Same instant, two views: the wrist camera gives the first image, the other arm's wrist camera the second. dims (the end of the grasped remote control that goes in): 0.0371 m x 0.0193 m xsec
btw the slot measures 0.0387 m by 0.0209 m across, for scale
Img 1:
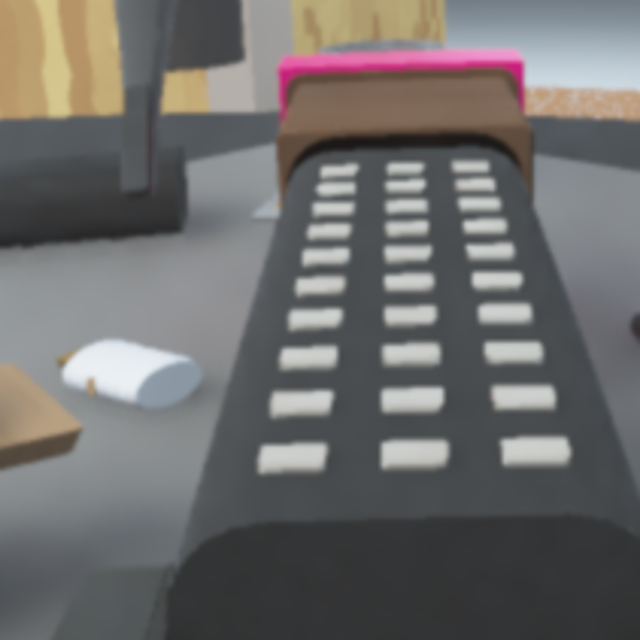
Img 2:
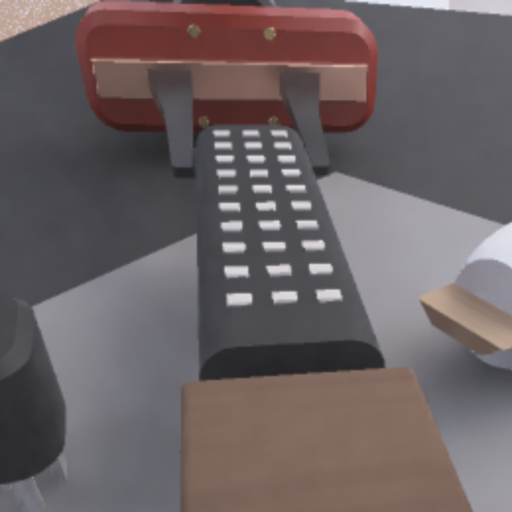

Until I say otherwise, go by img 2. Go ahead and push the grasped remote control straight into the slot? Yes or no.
Yes. It's lined up and straight, so slide it straight in.

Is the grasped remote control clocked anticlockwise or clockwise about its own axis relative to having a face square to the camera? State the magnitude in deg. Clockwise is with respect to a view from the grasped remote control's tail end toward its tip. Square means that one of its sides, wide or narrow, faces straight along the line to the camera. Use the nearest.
8° anticlockwise
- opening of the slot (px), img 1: (406,196)
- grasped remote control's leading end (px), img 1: (406,209)
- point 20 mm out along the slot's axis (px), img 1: (407,224)
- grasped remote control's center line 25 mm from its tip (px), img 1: (408,250)
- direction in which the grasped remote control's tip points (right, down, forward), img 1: [0.03, -0.51, 0.86]
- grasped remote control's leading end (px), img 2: (295,384)
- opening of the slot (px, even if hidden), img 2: (302,423)
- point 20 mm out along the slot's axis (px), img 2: (290,362)
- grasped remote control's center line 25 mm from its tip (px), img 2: (282,319)
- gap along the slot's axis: 11.7 mm
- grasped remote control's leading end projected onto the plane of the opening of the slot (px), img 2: (302,421)
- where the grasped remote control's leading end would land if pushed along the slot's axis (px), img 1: (405,193)
